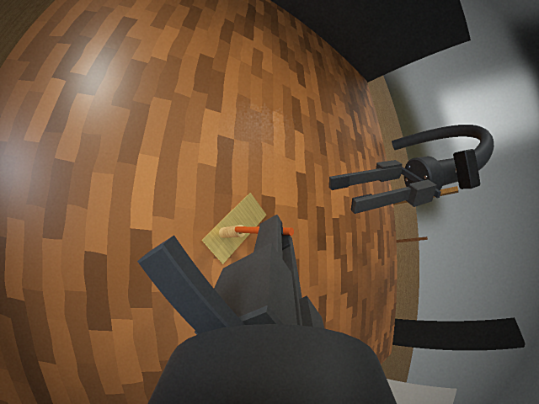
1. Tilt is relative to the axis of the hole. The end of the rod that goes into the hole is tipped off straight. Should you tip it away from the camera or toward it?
away

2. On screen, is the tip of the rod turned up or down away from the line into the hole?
up

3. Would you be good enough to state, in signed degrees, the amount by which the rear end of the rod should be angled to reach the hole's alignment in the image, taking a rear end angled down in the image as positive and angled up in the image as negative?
-6°

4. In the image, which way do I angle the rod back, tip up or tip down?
Tip down

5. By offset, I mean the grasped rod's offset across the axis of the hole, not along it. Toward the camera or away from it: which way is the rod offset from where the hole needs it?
Toward

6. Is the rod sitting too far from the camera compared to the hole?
No

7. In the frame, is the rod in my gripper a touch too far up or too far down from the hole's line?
up
